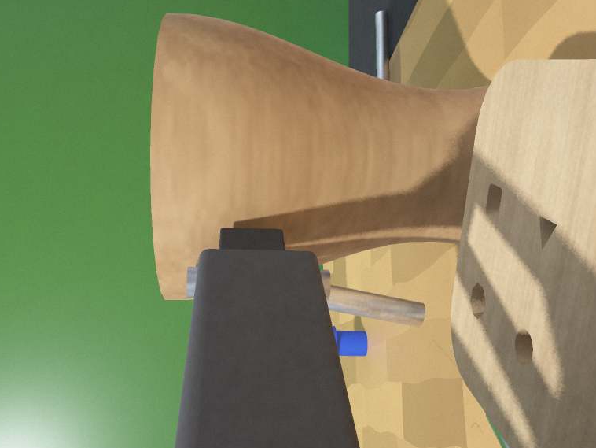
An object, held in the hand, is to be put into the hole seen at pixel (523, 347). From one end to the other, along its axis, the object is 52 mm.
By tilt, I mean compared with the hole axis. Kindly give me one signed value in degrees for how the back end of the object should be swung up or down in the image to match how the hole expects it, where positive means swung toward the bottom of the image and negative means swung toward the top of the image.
+9.5°
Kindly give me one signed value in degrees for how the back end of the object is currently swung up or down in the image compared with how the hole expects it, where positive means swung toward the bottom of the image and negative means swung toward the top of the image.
-9.5°
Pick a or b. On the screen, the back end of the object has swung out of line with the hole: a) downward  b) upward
b
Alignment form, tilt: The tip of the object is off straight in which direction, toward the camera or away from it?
The tip is off straight by 4.1° away from the camera.
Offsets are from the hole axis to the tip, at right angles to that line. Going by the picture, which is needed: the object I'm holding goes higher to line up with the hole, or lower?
lower
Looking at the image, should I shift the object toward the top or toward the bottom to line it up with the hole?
Shift it toward the bottom of the image.
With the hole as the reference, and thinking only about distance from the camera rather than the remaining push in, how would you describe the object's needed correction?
Closer to the camera
